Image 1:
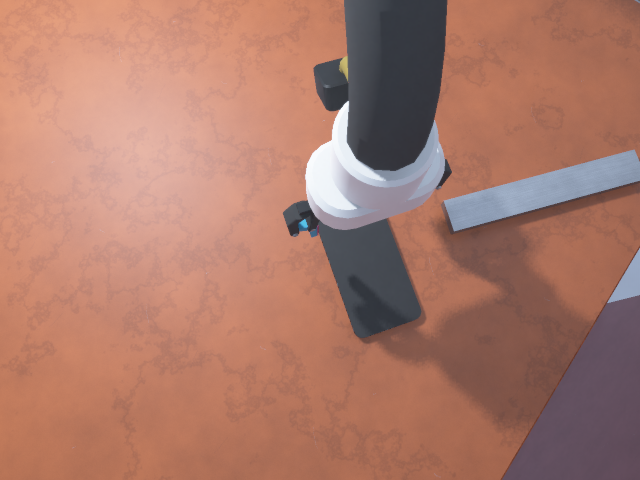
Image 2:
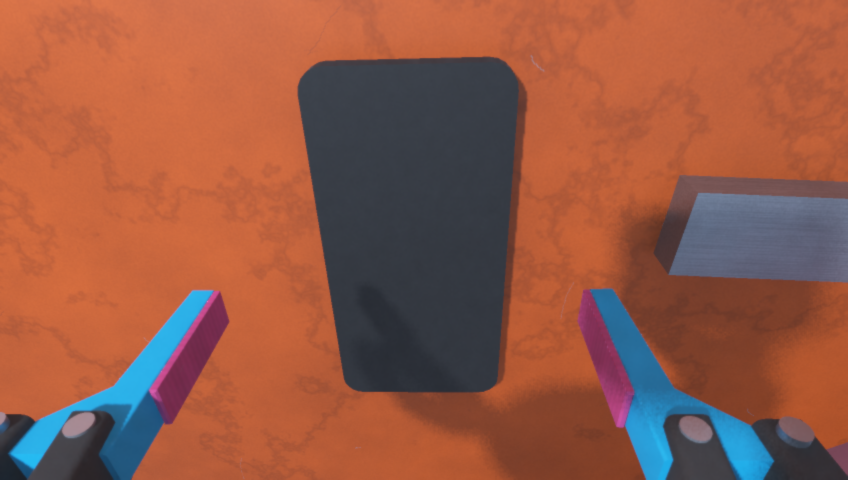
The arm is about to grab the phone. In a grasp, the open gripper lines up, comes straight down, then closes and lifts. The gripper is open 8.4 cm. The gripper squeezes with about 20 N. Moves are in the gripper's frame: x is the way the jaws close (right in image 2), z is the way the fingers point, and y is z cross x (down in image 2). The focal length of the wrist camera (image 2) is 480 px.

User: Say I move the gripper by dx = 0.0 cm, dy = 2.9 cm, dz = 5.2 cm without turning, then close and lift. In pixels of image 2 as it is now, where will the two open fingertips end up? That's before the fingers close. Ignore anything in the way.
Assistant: (299, 277) and (532, 276)

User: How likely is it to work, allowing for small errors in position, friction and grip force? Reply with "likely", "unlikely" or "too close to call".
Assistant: unlikely

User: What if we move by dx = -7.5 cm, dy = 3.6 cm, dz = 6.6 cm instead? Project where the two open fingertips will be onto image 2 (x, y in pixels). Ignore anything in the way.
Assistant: (126, 272) and (333, 270)

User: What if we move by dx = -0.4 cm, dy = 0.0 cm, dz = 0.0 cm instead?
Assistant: (207, 306) and (560, 305)
